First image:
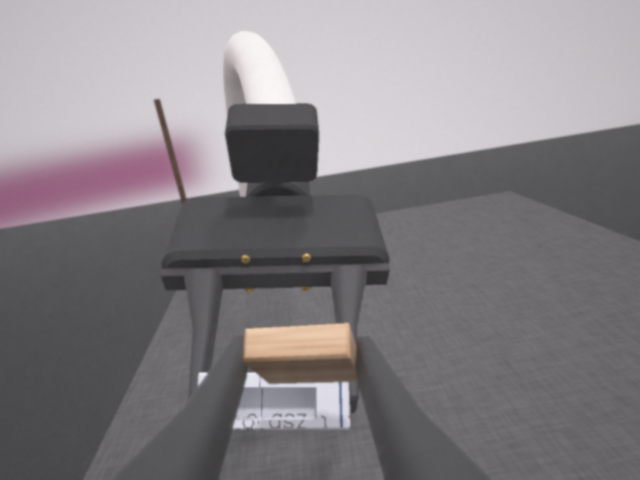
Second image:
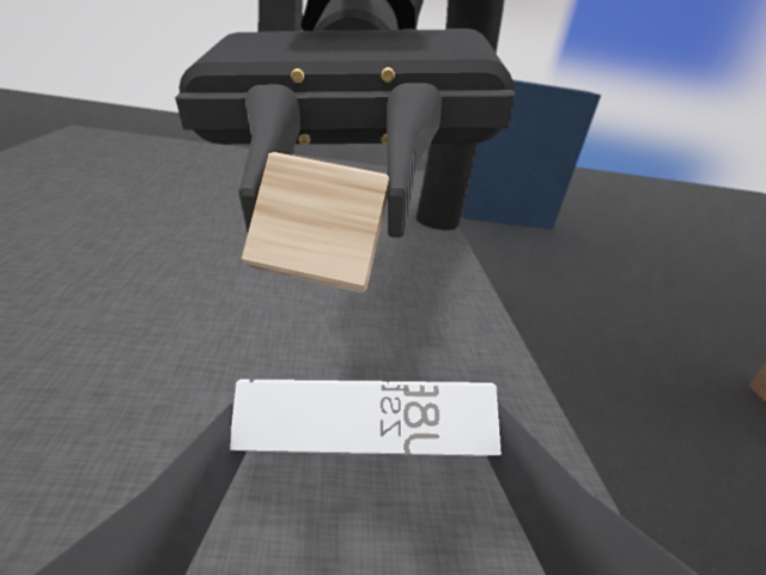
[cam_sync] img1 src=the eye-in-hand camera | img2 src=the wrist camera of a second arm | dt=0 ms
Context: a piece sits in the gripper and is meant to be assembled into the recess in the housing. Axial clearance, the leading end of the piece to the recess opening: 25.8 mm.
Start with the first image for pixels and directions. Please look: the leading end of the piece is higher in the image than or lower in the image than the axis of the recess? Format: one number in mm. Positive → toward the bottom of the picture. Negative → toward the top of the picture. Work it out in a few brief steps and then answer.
Leading end at [313, 369], recess at [275, 403]
Gap along the axis ≈ 25.8 mm
Pushed straight in, it lands at [312, 371]
Its miss has a component of 31.8 px toward the top of the picture
Scale that way ≈ 2.61 px/mm
Offset = 31.8 / 2.61 = 12.2 mm
So: -12.2
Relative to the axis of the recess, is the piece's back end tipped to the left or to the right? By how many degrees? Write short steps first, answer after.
Leading end at [313, 369]
20 mm back along its center line: [301, 351]
If it were straight, that would be at [315, 367]
The difference has a component of 14.1 px to the left
At about 3.3 px/mm, that's 14.1 / 3.3 = 4.3 mm
Its back end leans asin(4.3 / 20) = 12° that way, so its leading end points to the right
So: Left, 12°
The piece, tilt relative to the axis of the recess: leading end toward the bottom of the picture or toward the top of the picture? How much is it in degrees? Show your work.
Leading end at [313, 369]
20 mm back along its center line: [301, 351]
If it were straight, that would be at [315, 367]
The difference has a component of 15.3 px toward the top of the picture
At about 3.43 px/mm, that's 15.3 / 3.43 = 4.5 mm
Its back end leans asin(4.5 / 20) = 13° that way, so its leading end points toward the bottom of the picture
So: Down, 13°
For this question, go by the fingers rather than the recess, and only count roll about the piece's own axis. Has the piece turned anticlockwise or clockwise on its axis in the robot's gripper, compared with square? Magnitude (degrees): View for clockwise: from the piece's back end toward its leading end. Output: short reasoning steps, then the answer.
Across its leading end, its midline runs from [273, 370] to [356, 367]
Square in the fingers, that would run from [273, 371] to [356, 366]
So it's rolled about 1° clockwise
So: Clockwise, 1°
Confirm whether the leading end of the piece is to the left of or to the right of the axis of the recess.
Right
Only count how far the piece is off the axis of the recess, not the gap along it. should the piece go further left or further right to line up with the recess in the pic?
further left
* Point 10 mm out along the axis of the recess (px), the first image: [273, 404]
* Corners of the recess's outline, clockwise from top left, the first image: [234, 387], [316, 386], [317, 419], [232, 419]
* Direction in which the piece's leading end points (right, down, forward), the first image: [0.21, 0.52, 0.83]
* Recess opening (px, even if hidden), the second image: [362, 388]
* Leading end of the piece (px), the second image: [305, 278]
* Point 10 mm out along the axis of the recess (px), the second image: [363, 350]
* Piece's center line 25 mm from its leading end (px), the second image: [327, 186]
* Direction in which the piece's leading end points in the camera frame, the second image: [-0.22, 0.97, -0.10]
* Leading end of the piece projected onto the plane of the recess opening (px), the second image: [298, 379]
